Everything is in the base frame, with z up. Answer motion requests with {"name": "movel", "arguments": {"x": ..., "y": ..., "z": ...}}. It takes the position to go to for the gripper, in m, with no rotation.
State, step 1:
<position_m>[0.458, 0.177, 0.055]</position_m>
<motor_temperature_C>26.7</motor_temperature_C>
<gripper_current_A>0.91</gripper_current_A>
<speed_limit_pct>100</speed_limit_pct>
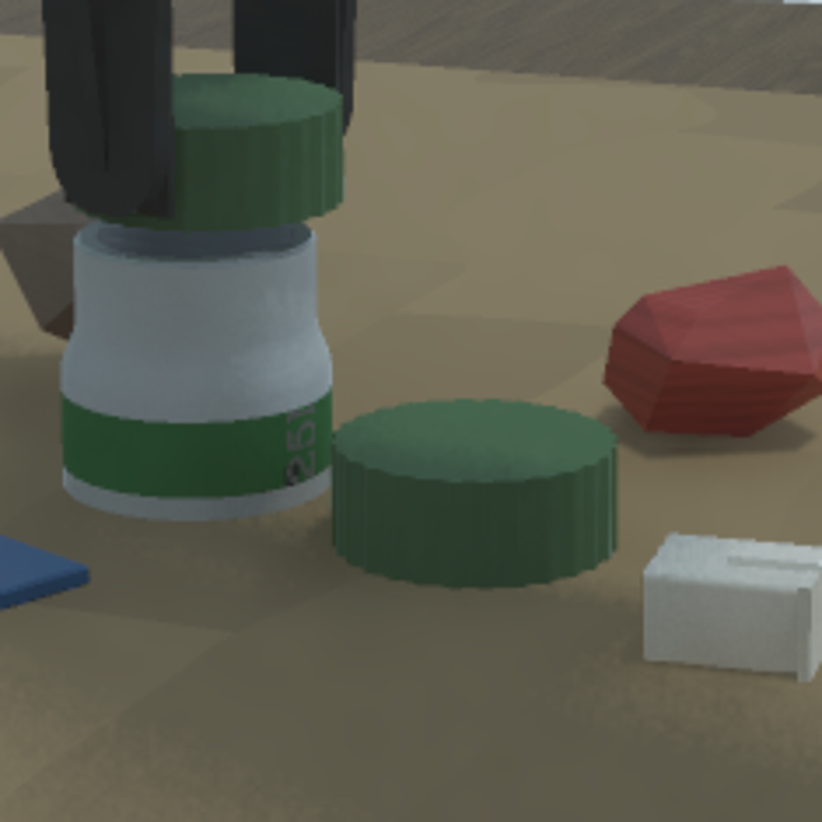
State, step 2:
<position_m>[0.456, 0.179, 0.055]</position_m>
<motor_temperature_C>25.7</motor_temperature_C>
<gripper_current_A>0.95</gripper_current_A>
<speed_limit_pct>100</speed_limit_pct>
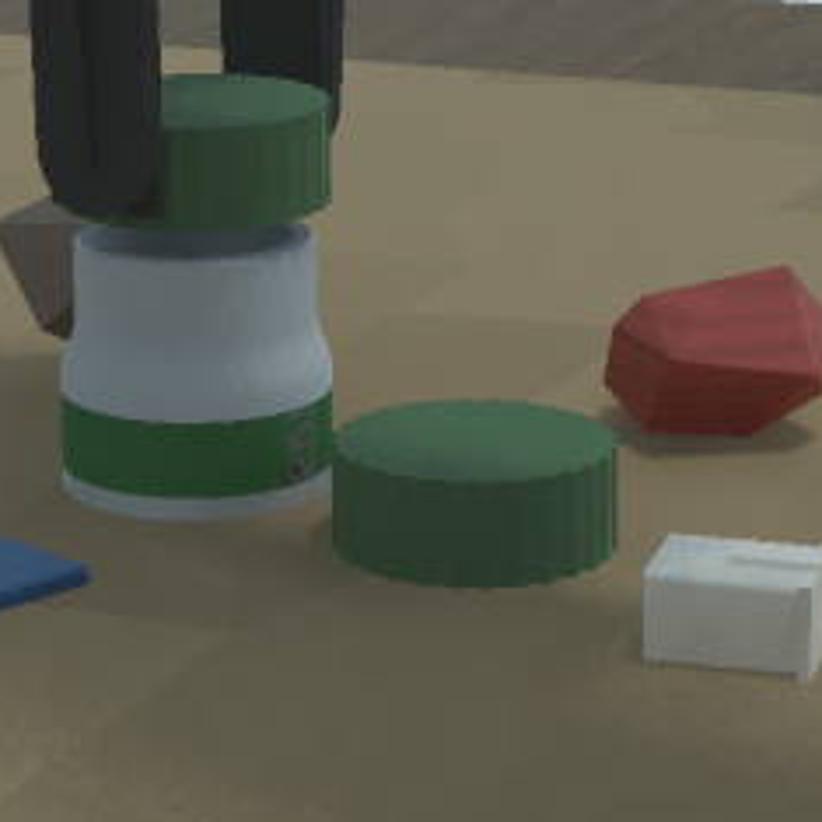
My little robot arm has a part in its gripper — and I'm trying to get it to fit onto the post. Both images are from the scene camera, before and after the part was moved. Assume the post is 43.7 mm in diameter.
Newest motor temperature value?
25.7 C
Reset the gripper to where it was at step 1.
{"name": "movel", "arguments": {"x": 0.458, "y": 0.177, "z": 0.055}}
